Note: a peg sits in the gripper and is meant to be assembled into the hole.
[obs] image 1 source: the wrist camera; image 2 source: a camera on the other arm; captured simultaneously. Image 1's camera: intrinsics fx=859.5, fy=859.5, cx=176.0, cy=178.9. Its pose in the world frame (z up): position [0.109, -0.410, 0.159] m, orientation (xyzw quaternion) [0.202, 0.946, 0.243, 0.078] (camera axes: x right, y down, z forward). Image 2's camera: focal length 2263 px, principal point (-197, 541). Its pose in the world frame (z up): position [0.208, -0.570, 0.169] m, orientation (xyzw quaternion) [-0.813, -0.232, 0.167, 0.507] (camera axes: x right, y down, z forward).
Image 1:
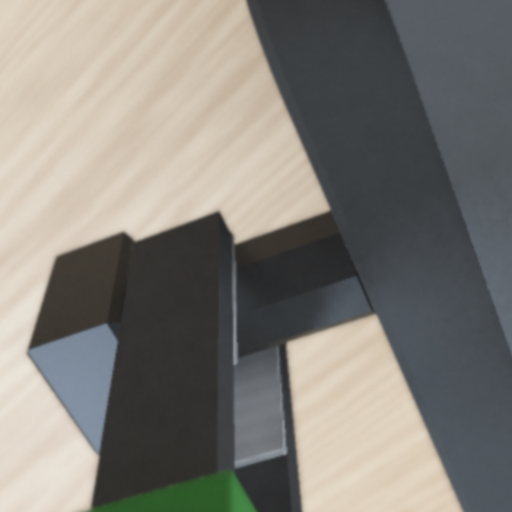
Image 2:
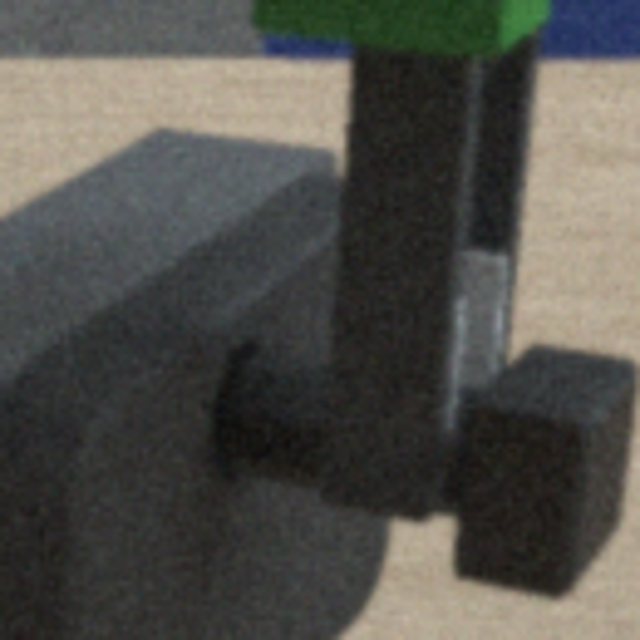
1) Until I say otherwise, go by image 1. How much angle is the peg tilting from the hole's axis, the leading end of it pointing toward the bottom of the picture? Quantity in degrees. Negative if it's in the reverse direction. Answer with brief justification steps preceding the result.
Leading end at (356, 261)
30 mm back along its center line: (136, 334)
If it were straight, that would be at (136, 334)
The difference has a component of 0.0 px toward the top of the picture
At about 7.75 px/mm, that's 0.0 / 7.75 = 0.0 mm
Its tail end leans asin(0.0 / 30) = 0° that way
Answer: 0

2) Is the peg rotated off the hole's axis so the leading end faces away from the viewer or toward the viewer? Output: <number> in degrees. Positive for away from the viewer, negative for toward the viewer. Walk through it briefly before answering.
Leading end at (356, 261)
30 mm back along its center line: (136, 334)
If it were straight, that would be at (136, 334)
The difference has a component of 0.0 px toward the viewer
At about 2.64 px/mm, that's 0.0 / 2.64 = 0.0 mm
Its tail end leans asin(0.0 / 30) = 0° that way
Answer: 0

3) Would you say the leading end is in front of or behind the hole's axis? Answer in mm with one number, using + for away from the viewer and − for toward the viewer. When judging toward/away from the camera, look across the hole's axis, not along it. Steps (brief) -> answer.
Image 1: leading end at (356, 261), hole at (363, 259)
Image 2: leading end at (247, 411), hole at (239, 410)
Let g be the gap along the axis, d the offset away from image 1's camera, and s the offset downward in image 1
s ≈ 0.0 mm
In image 1 it looks 0.9 mm out along the axis: 1.0 g - 0.08 d = 0.9
In image 2 it looks 0.0 mm across the axis (down is positive): 0.51 d - 0.86 s = 0.0
Solving: g = 0.9 mm, d = 0.0 mm
Answer: 0.0

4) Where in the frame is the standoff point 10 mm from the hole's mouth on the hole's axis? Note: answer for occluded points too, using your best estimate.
(286, 284)

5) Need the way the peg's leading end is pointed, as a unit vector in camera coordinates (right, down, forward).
[0.91, -0.34, -0.25]

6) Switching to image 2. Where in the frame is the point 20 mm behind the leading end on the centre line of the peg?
(421, 444)

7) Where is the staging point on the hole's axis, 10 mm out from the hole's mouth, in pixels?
(324, 426)

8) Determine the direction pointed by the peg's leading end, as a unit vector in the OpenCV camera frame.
[-0.84, -0.21, 0.51]

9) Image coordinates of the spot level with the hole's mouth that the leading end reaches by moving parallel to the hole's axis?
(239, 410)

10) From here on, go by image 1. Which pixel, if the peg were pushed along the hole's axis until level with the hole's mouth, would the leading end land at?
(363, 259)
